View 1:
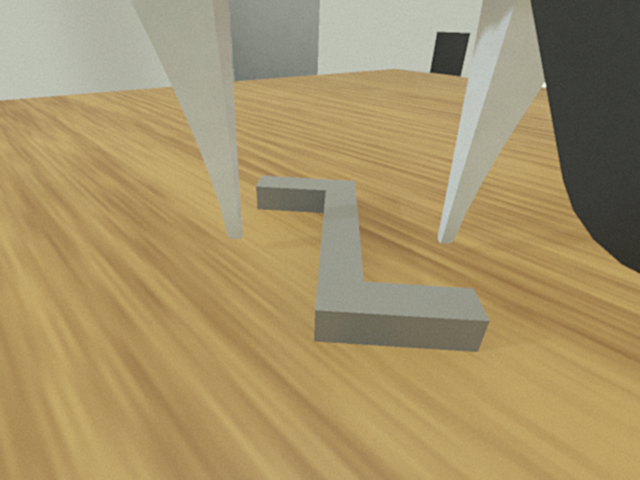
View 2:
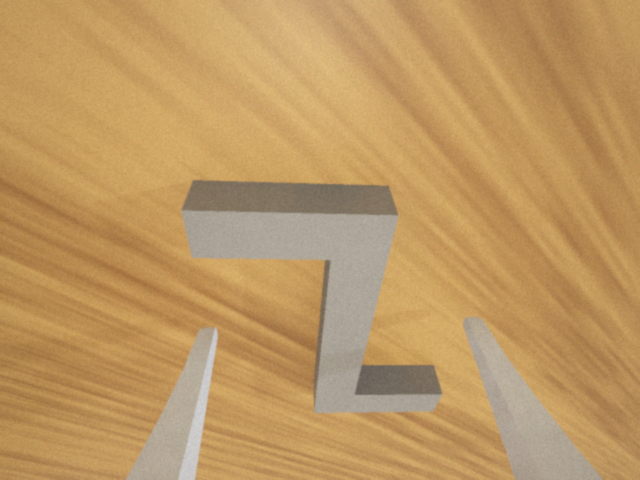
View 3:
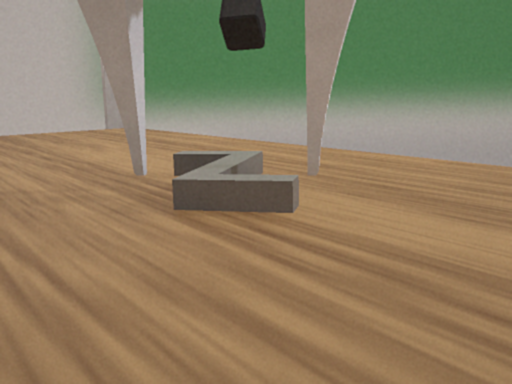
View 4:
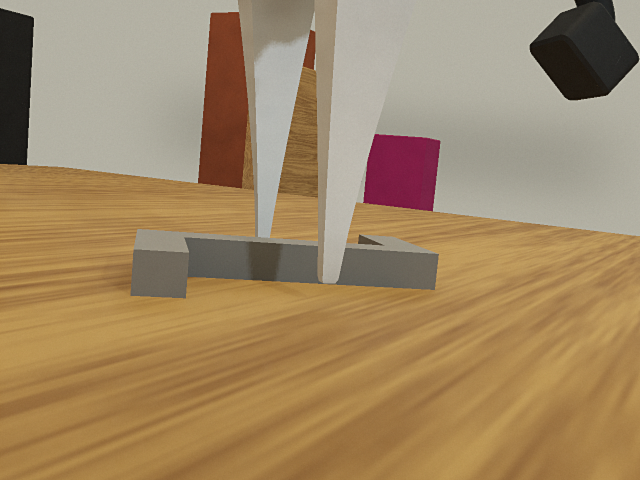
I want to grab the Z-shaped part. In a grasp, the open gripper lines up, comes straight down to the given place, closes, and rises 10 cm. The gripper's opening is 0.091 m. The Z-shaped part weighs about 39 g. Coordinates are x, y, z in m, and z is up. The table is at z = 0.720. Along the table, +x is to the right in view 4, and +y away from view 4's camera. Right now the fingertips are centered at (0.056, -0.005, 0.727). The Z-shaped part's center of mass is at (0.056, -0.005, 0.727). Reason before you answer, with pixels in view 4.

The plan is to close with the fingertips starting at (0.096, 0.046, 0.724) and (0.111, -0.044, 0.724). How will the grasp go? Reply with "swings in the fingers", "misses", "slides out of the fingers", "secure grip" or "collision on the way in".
Open fingertips: (381, 260) and (450, 301)
Their height above the table: 0.004 m
Way in: a finger hits the Z-shaped part at (379, 237).
Answer: collision on the way in
